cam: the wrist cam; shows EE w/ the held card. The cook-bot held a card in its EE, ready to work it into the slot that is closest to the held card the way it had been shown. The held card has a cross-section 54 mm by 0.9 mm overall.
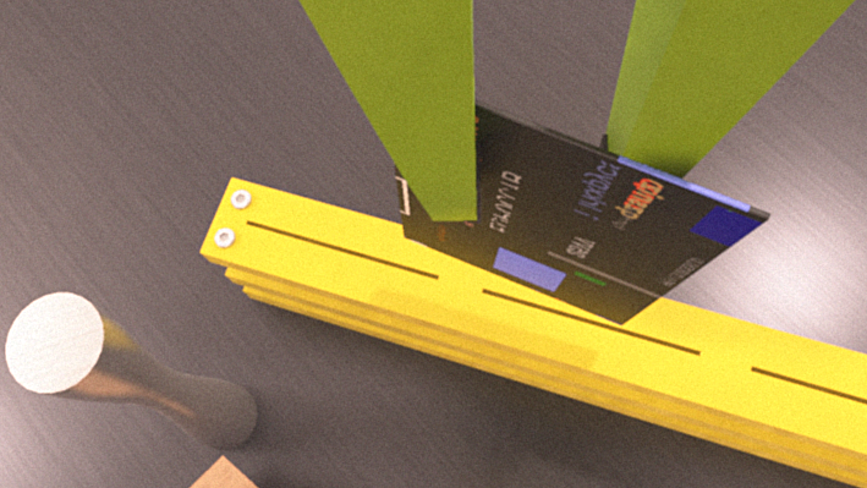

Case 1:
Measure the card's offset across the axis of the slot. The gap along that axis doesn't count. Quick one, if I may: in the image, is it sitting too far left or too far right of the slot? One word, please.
left
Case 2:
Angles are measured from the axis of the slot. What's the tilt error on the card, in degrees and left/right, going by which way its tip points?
7° left
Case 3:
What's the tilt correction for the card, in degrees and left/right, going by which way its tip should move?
7° right
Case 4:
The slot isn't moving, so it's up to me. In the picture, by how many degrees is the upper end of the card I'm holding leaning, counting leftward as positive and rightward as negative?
-7°
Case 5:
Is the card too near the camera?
No
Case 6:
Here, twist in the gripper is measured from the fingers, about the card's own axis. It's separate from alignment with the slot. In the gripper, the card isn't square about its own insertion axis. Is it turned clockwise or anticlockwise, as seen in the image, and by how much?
clockwise, 23°
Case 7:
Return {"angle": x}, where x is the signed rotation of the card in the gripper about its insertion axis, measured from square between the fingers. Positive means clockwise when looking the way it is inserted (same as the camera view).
{"angle": 23}
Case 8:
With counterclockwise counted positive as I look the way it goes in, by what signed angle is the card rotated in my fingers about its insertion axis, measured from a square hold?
-23°
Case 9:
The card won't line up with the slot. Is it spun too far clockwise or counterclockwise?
It's spun 4° too far clockwise.
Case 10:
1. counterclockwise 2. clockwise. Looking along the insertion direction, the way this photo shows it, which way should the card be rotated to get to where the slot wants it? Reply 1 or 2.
1
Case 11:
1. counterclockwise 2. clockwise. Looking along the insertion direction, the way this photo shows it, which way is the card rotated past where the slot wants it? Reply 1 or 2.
2
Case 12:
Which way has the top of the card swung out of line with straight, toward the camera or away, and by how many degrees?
Toward the camera, 5°
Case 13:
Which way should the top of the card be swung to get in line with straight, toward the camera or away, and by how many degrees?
Away from the camera, 5°
